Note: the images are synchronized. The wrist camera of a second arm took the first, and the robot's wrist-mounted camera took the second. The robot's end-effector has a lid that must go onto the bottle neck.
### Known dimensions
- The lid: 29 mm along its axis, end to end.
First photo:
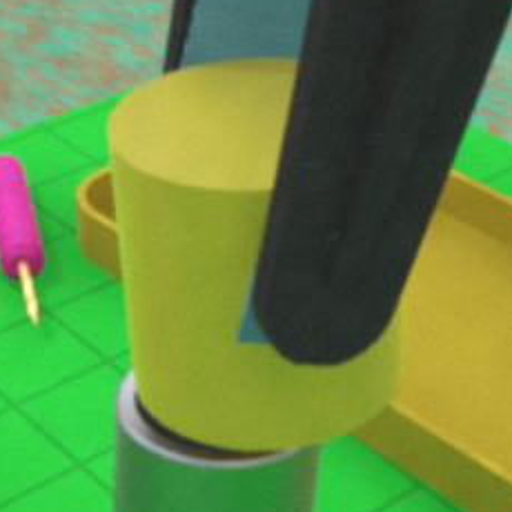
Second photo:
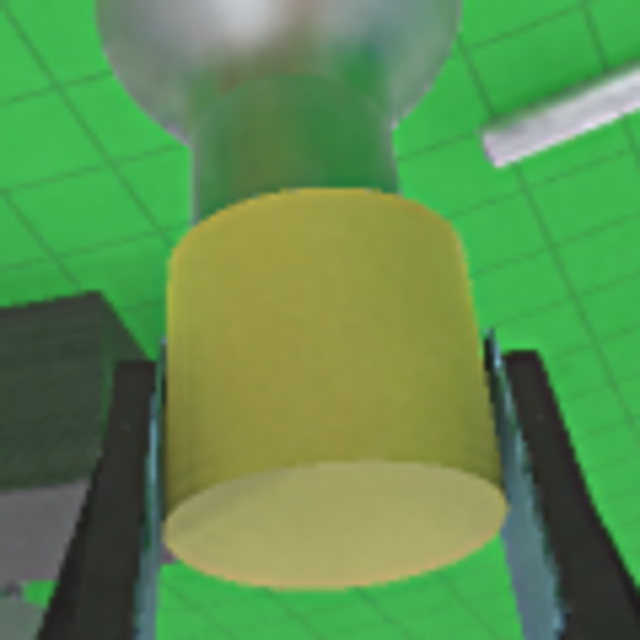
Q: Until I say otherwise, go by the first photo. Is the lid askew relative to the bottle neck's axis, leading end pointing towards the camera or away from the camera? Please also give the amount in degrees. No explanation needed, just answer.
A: away, 2 degrees

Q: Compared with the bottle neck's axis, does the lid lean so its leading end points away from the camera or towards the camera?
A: away

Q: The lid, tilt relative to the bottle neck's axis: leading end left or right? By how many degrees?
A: right, 6 degrees
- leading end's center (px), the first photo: (268, 368)
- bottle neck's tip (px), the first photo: (220, 399)
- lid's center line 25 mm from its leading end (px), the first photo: (258, 157)
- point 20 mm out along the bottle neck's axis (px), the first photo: (232, 234)
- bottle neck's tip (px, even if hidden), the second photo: (302, 273)
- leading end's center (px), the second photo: (316, 271)
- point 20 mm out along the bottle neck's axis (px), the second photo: (315, 426)
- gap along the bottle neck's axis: 3.9 mm
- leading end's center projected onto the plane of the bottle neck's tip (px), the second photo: (313, 243)
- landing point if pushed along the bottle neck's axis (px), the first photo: (265, 398)

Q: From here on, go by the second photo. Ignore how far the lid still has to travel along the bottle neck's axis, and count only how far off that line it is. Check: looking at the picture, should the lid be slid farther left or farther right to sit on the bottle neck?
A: Farther left

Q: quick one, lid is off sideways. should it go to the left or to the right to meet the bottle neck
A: to the left

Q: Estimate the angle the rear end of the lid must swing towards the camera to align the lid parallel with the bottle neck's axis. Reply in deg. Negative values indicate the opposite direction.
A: 7
